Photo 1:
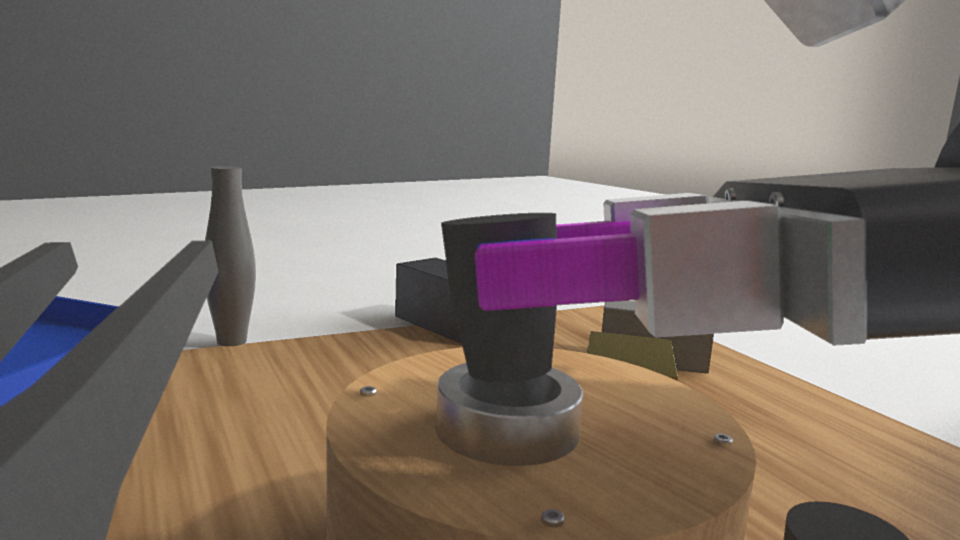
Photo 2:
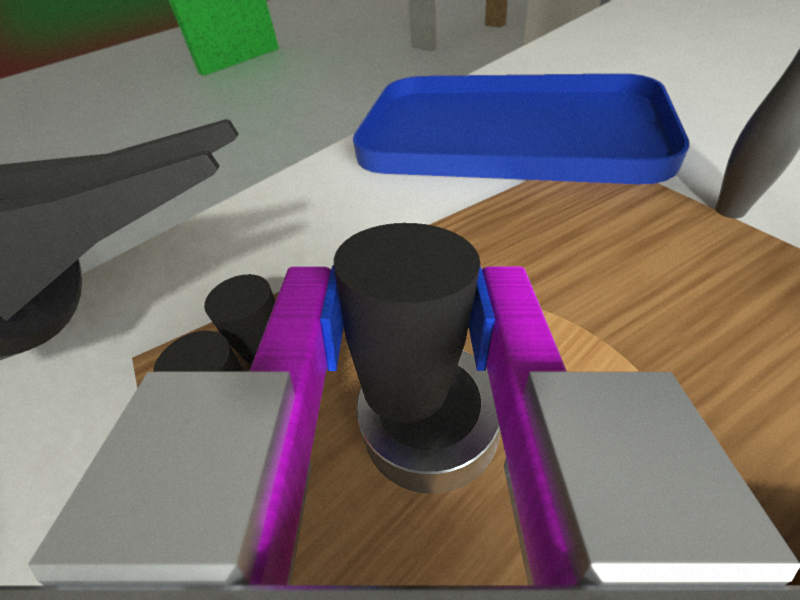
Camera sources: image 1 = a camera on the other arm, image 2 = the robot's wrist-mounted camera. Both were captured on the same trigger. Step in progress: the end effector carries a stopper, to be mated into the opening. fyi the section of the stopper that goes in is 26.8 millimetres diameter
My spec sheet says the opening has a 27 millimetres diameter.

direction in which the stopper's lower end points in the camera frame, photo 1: [0.08, 0.99, 0.14]
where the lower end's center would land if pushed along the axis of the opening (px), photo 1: [508, 393]
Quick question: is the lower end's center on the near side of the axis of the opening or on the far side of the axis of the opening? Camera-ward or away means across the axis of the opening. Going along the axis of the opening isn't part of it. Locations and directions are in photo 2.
far side
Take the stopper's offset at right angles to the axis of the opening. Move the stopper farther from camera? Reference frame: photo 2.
No
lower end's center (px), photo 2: [405, 386]
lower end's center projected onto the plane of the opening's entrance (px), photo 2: [407, 400]
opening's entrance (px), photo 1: [510, 384]
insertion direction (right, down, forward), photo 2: [0.09, 0.69, 0.72]
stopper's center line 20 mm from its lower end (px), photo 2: [405, 327]
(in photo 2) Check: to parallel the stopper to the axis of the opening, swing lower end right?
yes
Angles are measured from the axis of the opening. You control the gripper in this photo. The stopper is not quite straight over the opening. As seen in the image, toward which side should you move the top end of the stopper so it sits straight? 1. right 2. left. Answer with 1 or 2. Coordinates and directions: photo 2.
2
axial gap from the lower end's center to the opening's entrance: 6 mm
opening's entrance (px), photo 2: [428, 400]
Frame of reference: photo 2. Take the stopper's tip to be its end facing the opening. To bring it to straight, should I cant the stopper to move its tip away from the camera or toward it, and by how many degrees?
Tip away from the camera, 8°
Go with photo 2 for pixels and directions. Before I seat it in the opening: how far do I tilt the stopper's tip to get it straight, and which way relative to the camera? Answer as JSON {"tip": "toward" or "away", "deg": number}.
{"tip": "away", "deg": 8}
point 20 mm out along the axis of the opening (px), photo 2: [424, 354]
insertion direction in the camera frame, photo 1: [-0.05, 0.97, 0.24]
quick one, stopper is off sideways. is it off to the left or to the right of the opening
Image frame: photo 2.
to the left
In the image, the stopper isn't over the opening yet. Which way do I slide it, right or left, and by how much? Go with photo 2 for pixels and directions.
Right, 6 mm
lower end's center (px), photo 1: [510, 369]
